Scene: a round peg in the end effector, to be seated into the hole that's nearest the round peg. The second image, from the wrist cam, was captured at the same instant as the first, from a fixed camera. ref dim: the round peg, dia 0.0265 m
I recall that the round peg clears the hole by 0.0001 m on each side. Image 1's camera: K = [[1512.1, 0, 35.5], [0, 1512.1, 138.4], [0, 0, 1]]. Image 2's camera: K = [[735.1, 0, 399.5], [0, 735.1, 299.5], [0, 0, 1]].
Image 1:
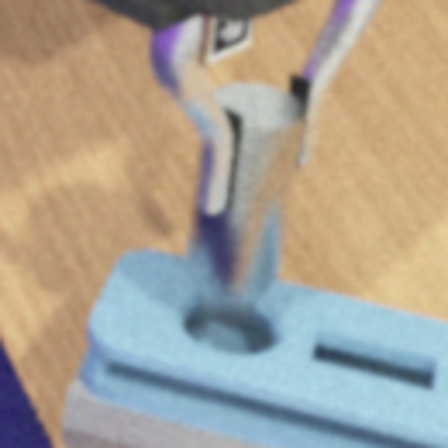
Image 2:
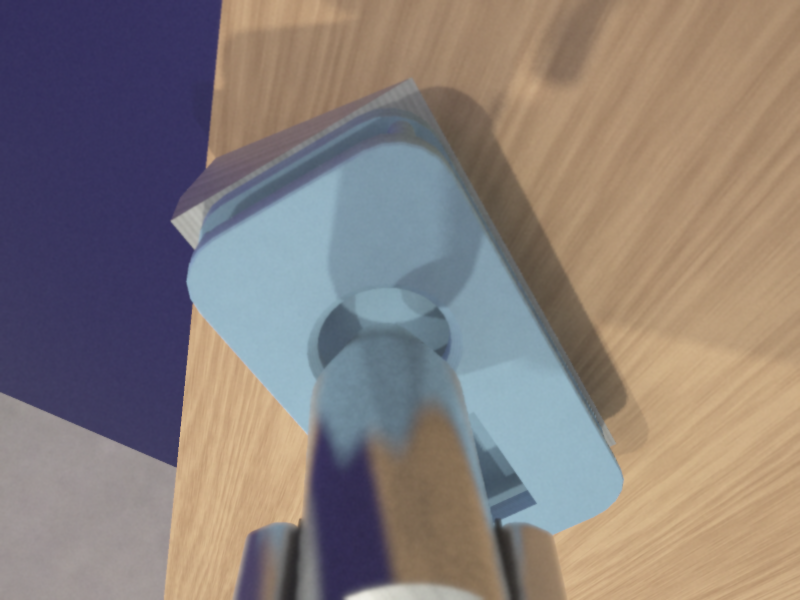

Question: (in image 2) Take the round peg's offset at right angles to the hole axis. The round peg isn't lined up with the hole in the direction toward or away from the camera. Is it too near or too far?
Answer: Too near

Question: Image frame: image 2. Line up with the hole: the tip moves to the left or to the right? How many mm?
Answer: 0.5 mm right

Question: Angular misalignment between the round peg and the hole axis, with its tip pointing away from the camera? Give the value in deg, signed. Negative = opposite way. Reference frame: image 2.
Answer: 2.4

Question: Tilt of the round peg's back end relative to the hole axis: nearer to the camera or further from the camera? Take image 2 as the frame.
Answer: nearer

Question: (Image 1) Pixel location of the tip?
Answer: (226, 308)

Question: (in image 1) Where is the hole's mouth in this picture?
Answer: (230, 322)

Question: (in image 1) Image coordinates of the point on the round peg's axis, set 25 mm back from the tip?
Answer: (236, 232)

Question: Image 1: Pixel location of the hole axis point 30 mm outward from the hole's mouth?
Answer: (248, 232)

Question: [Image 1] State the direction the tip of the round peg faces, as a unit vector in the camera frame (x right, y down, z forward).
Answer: [-0.06, 0.88, 0.47]

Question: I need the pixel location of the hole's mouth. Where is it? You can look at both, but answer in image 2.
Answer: (385, 351)

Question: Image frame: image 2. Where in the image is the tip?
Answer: (383, 354)

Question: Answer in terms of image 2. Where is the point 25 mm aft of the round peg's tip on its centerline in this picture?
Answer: (390, 440)

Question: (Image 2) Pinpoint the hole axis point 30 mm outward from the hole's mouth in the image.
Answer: (398, 459)

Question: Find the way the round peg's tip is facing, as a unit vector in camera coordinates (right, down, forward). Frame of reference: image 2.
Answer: [-0.06, -0.49, 0.87]

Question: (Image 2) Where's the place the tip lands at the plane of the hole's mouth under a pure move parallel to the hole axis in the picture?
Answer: (382, 343)

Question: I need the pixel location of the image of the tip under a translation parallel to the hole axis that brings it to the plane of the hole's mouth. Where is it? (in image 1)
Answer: (223, 320)
